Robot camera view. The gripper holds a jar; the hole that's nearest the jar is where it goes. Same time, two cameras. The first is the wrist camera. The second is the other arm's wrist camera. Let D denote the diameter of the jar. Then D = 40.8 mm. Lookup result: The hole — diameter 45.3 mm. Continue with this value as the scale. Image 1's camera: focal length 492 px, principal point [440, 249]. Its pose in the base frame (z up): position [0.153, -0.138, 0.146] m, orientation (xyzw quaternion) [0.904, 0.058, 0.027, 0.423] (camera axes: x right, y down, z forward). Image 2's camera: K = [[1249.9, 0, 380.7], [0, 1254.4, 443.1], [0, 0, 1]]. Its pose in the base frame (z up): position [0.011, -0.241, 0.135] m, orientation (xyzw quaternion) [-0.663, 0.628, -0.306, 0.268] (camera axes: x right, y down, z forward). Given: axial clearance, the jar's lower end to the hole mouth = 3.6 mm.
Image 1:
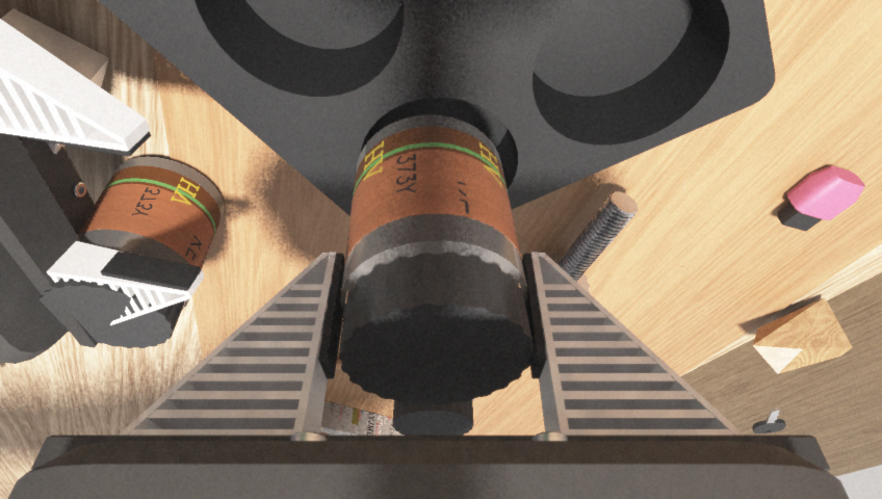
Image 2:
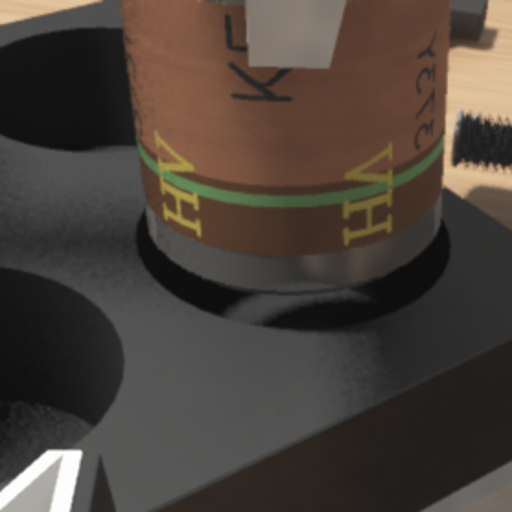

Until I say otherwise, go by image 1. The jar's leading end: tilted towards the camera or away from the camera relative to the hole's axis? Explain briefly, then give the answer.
If it were straight, the jar would be seen about 42° from end-on
It's seen about 38° from end-on
Its back end leans 42 - 38 = 4° towards the camera, so its leading end points away from the camera
Answer: Away

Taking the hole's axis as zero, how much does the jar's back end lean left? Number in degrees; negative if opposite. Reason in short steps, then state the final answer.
Leading end at [429, 174]
50 mm back along its center line: [435, 320]
If it were straight, that would be at [425, 327]
The difference has a component of 9.5 px right
At about 4.62 px/mm, that's 9.5 / 4.62 = 2.1 mm
Its back end leans asin(2.1 / 50) = 2° that way, so its leading end points left
Answer: -2
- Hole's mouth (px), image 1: [439, 166]
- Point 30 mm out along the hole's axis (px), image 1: [439, 245]
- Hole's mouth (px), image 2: [294, 234]
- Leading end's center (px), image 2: [295, 223]
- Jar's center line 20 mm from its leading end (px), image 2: [290, 88]
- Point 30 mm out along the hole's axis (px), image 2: [300, 34]
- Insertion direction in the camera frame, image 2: [-0.07, 0.74, 0.67]
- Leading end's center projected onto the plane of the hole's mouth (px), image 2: [295, 245]
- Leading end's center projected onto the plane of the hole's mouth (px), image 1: [429, 165]

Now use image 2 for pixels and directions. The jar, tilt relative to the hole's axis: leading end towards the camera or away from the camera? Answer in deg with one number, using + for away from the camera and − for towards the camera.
-2

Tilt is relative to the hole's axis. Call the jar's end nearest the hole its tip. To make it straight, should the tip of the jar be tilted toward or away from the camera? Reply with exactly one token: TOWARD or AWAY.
AWAY
